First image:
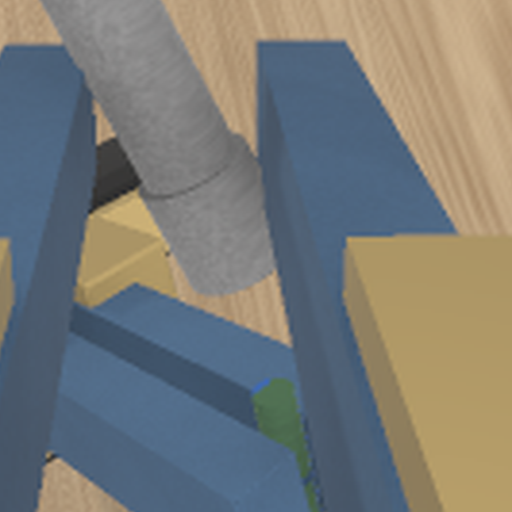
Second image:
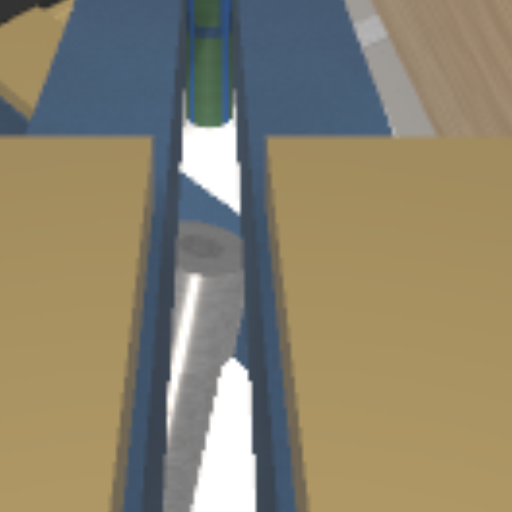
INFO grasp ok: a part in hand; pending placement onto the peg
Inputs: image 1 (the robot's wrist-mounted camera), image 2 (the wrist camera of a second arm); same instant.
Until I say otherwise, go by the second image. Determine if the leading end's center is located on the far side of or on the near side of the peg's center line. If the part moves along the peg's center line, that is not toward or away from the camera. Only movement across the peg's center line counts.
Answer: far side
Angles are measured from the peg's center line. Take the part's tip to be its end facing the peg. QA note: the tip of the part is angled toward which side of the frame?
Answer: Right
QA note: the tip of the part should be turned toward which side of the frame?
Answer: Left
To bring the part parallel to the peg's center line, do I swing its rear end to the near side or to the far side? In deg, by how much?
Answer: far side, 10 degrees
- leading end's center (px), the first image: (243, 259)
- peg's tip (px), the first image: (273, 391)
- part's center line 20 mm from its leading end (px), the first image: (186, 155)
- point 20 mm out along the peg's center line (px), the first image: (250, 290)
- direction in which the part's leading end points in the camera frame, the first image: [0.46, 0.86, 0.23]
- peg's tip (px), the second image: (209, 115)
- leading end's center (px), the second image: (201, 246)
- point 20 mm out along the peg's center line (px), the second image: (209, 218)
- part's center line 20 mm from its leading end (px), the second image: (180, 349)
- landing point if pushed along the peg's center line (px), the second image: (200, 110)
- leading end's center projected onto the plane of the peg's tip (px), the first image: (274, 400)
